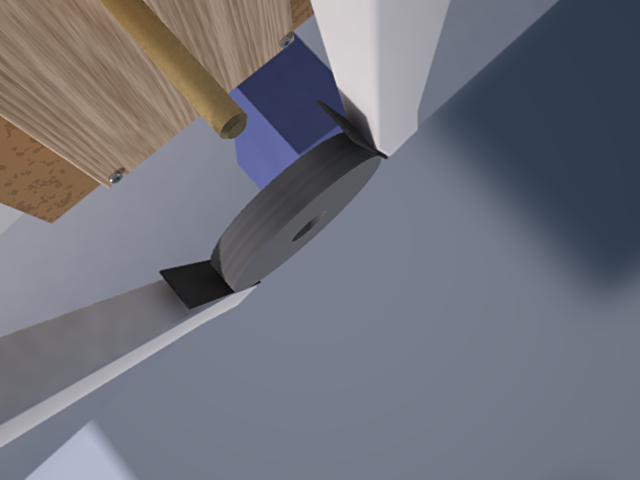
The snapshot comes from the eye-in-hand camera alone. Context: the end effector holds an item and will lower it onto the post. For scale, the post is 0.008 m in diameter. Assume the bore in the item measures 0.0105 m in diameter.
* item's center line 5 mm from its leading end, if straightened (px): (299, 216)
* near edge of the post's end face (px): (234, 126)
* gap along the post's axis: 19.0 mm
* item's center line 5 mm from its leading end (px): (300, 216)
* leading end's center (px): (285, 201)
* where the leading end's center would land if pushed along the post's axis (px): (234, 143)
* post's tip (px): (237, 130)
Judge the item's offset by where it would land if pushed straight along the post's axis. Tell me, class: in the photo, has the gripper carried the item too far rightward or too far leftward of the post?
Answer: It has carried it too far leftward.
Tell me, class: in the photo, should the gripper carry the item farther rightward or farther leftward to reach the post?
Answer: It should carry it farther rightward.
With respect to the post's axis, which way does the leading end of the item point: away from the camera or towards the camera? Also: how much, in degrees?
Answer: towards, 2.3°
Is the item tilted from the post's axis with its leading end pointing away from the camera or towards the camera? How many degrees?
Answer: towards, 2.3°
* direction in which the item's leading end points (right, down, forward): [-0.67, -0.73, 0.12]
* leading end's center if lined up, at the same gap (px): (290, 189)
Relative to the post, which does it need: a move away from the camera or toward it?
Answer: toward
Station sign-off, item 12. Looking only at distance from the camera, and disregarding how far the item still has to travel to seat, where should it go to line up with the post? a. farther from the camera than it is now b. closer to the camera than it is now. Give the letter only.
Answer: b
